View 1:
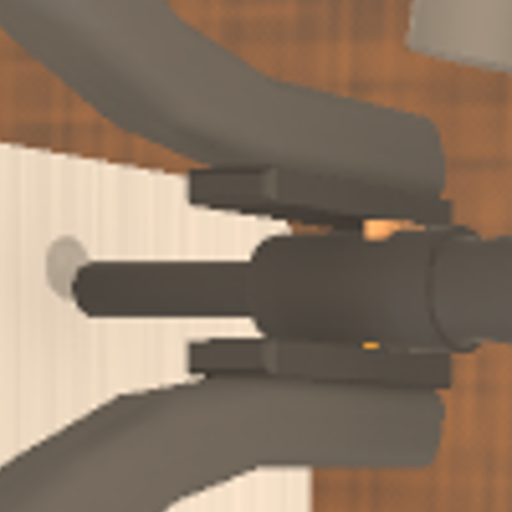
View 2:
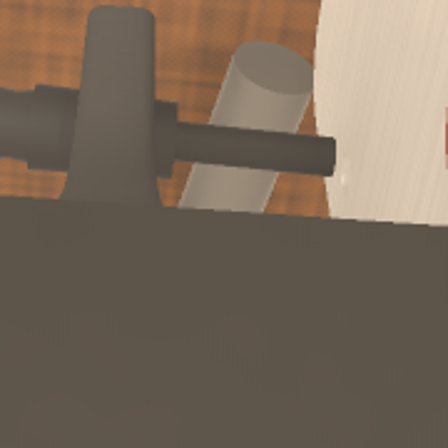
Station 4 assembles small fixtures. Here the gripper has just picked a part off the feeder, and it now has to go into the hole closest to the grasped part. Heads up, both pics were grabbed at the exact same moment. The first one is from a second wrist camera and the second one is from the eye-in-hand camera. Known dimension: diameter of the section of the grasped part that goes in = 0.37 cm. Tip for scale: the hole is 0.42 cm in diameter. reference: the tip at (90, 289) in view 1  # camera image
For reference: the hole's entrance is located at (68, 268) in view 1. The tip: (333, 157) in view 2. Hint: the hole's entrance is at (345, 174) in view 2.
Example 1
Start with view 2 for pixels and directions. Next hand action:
Shift the part 2 mm toward the bottom of the picture. Then push it straight in.
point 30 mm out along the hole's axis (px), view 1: (458, 261)
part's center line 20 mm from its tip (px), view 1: (350, 289)
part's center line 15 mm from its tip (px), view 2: (172, 140)
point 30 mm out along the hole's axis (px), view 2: (25, 148)
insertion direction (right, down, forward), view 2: [1.00, 0.07, -0.06]
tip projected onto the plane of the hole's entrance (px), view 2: (346, 158)
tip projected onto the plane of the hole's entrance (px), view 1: (75, 290)
